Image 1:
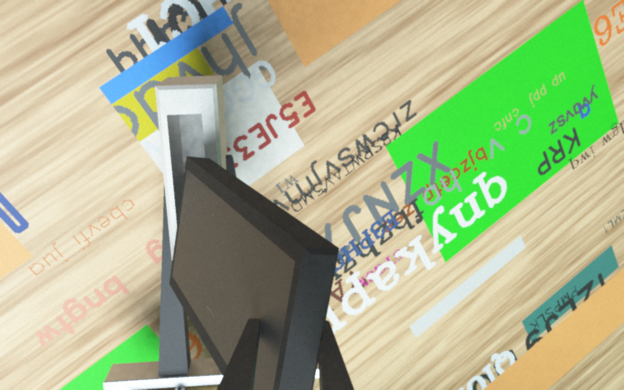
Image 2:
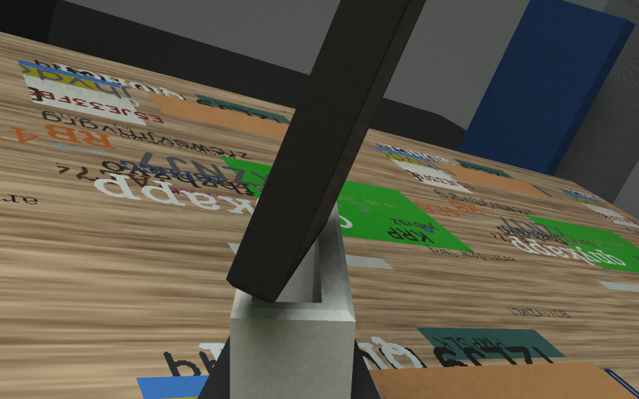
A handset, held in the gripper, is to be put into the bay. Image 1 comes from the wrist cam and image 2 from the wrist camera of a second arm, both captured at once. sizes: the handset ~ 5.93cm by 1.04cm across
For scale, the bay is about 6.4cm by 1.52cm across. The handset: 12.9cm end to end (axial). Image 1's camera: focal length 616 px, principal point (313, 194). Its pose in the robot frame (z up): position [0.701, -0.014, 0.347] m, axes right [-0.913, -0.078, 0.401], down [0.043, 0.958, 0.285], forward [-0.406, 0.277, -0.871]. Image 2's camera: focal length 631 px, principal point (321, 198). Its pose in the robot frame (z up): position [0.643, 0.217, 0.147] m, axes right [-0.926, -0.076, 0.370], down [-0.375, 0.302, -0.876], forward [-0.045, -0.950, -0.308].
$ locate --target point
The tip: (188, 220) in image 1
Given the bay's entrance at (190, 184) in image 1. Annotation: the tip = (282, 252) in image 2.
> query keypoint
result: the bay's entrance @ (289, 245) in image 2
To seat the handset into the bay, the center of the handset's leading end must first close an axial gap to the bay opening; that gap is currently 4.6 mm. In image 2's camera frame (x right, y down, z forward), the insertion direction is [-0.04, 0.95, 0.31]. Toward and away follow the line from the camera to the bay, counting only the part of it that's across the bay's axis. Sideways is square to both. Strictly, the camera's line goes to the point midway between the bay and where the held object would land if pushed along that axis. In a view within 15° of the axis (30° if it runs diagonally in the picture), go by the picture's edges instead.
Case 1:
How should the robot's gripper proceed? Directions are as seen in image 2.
Swing the handset's rear end 20° to the left, pivoting on its tip. Twist it 12° anticlockwise, as seen from its rear end. Move the handset 1.8 mm to the right and 15.5 mm away from the viewer. Then slide it straight in.
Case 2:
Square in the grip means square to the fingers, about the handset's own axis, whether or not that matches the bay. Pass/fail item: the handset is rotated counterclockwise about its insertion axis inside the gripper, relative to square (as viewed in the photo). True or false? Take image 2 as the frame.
False
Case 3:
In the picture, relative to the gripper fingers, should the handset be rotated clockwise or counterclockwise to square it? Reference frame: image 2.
It should be rotated counterclockwise.
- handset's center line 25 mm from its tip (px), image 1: (202, 237)
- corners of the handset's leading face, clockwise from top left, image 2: (293, 217), (317, 228), (266, 302), (232, 286)
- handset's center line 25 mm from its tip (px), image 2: (323, 157)
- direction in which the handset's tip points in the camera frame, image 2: [-0.39, 0.88, 0.26]
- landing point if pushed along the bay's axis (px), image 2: (282, 270)
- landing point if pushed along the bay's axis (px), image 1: (189, 217)
